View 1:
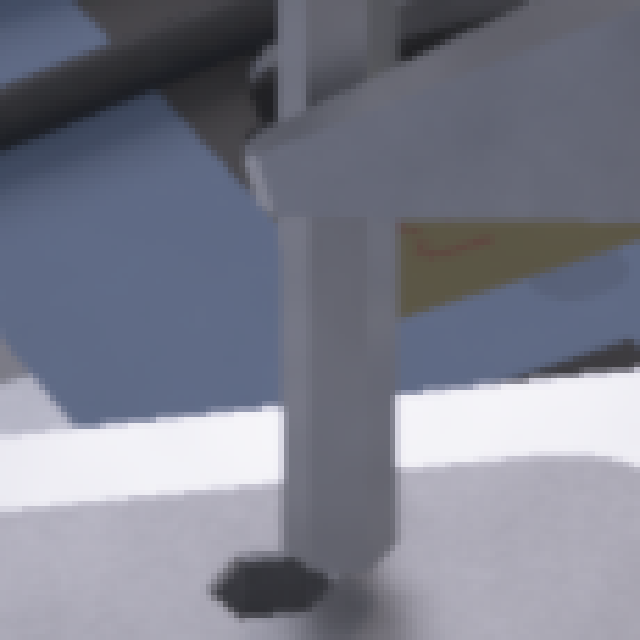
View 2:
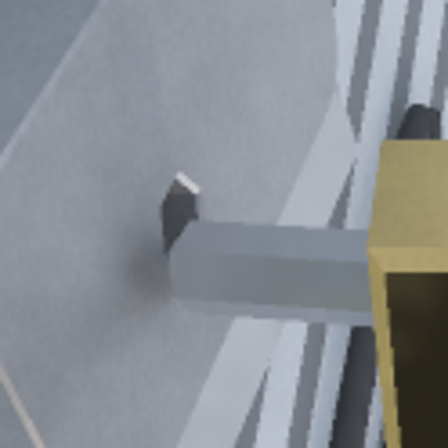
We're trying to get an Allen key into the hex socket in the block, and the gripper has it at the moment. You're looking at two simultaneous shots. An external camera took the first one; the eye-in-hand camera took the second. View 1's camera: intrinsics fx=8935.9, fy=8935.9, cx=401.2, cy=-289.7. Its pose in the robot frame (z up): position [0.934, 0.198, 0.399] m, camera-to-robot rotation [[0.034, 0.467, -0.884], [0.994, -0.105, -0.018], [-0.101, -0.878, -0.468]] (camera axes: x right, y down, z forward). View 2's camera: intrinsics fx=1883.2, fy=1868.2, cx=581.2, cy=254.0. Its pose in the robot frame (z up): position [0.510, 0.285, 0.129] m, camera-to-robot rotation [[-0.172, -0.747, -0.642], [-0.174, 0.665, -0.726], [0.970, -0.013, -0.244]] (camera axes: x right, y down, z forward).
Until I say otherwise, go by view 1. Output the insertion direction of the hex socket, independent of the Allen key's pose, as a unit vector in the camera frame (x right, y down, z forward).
[0.10, 0.88, 0.47]
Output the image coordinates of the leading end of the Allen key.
(340, 550)
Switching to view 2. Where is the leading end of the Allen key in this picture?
(187, 266)
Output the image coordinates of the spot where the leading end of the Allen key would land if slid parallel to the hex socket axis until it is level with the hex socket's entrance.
(166, 266)
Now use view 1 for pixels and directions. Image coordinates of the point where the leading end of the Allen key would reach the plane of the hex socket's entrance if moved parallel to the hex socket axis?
(343, 572)
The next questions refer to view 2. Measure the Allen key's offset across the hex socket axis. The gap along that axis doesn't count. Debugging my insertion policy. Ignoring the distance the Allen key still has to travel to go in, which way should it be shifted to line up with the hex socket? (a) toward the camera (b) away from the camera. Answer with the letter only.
b
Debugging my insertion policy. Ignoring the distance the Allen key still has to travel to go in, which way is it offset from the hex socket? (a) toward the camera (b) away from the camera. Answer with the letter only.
a
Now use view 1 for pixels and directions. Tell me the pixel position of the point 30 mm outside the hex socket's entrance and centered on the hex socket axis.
(224, 215)
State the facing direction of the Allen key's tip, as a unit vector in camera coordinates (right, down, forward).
[0.00, 0.89, 0.46]
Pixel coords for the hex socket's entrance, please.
(272, 582)
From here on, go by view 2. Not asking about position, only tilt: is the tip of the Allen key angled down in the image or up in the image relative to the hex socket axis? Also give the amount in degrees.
up, 4.0°
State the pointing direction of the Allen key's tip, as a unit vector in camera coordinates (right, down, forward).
[-0.95, -0.06, 0.31]
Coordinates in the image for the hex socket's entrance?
(184, 225)
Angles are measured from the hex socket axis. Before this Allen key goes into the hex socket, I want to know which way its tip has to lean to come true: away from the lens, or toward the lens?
Toward the lens
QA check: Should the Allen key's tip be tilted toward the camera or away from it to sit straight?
The tip should be tilted 4.2° toward the camera.
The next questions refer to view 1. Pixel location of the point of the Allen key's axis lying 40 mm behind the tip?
(337, 49)
